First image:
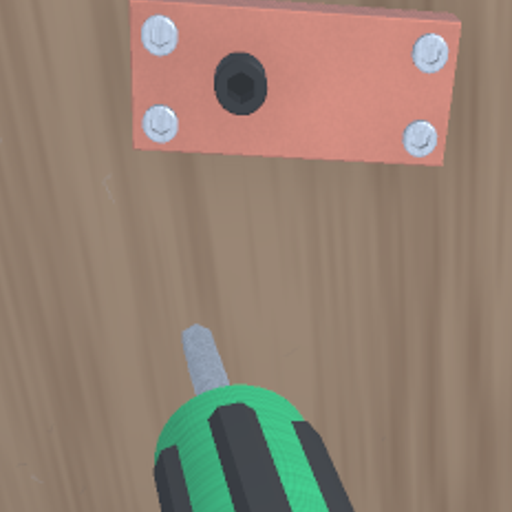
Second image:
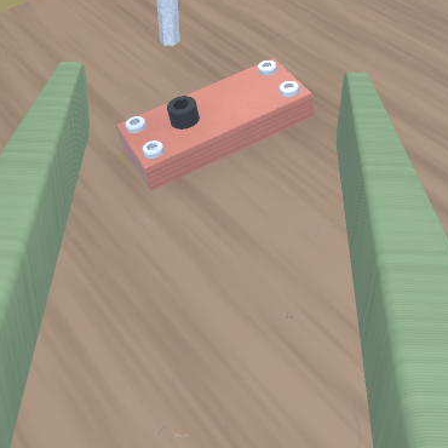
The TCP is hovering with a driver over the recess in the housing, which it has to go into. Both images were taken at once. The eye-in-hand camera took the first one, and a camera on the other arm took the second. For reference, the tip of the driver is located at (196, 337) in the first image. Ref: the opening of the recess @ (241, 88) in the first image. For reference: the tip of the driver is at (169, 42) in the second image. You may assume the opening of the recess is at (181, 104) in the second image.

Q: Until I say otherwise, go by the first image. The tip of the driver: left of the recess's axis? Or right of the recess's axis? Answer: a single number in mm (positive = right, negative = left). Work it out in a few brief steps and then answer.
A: Tip at (196, 337), recess at (241, 88)
Gap along the axis ≈ 44.3 mm
Pushed straight in, it lands at (199, 244)
Its miss has a component of 43.5 px left
Scale that way ≈ 5.19 px/mm
Offset = 43.5 / 5.19 = 8.4 mm
=> -8.4
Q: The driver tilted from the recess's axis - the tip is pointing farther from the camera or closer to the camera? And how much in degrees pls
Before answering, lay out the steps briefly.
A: If it were straight, the driver would be seen about 24° from end-on
It's seen about 26° from end-on
Its back end leans 26 - 24 = 2° farther from the camera, so its tip points closer to the camera
=> Closer, 2°
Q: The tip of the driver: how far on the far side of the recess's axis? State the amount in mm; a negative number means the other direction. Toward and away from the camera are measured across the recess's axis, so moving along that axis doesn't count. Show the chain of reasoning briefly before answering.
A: The first image: tip at (196, 337), recess at (241, 88)
The second image: tip at (169, 42), recess at (181, 104)
Let g be the gap along the axis, d the offset away from the first image's camera, and s the offset to the right in the first image
s ≈ -8.4 mm
In the first image it looks 37.8 mm out along the axis: 0.22 g + 0.97 d + 0.09 s = 37.8
In the second image it looks 17.1 mm out along the axis: 0.8 g - 0.57 d + 0.18 s = 17.1
Solving: g = 44.4 mm, d = 29.7 mm
=> 29.7
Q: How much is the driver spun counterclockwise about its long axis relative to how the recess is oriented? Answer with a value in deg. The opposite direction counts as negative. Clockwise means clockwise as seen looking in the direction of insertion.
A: 2
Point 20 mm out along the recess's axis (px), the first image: (243, 115)
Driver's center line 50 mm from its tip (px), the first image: (248, 500)
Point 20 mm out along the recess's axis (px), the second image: (169, 55)
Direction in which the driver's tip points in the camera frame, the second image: [0.01, 0.85, 0.53]
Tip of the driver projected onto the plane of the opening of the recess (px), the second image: (198, 163)
